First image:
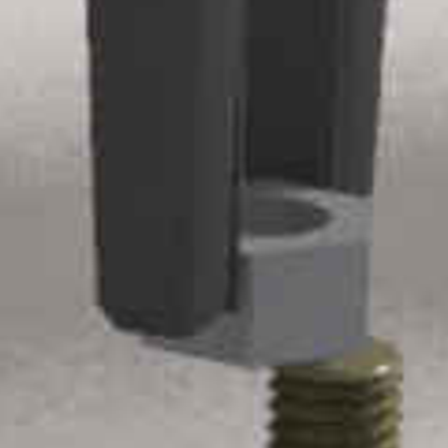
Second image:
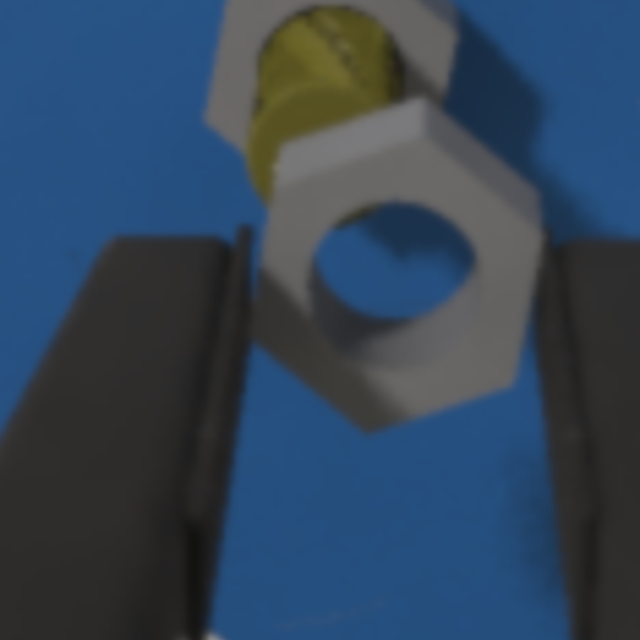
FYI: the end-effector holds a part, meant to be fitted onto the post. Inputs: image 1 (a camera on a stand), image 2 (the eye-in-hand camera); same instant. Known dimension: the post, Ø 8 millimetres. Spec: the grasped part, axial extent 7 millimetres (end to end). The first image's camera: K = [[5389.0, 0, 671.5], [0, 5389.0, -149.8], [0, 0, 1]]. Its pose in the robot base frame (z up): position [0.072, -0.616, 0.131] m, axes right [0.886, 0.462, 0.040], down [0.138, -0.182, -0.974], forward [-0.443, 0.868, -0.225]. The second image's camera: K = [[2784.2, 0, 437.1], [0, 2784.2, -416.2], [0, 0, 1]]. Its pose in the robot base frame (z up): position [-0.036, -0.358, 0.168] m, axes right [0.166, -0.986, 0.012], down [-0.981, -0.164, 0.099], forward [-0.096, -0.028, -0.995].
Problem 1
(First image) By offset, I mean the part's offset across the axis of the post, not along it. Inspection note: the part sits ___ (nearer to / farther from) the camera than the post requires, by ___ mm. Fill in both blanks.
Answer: Nearer to, 2 mm

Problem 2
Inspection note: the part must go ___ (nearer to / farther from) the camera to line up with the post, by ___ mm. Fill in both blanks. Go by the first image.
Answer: Farther from, 2 mm
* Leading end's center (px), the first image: [256, 330]
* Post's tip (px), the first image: [336, 352]
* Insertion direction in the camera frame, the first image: [-0.04, 0.97, 0.22]
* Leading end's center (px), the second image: [395, 237]
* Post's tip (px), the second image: [322, 157]
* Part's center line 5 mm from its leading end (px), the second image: [395, 272]
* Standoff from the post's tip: 2 mm
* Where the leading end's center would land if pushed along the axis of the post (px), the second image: [395, 225]
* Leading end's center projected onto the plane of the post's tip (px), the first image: [256, 362]

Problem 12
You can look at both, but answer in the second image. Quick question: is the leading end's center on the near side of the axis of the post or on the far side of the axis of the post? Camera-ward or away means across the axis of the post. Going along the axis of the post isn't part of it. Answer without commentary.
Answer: Far side

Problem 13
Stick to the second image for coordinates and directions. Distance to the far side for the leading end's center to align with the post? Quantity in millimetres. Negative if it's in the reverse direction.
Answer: -3
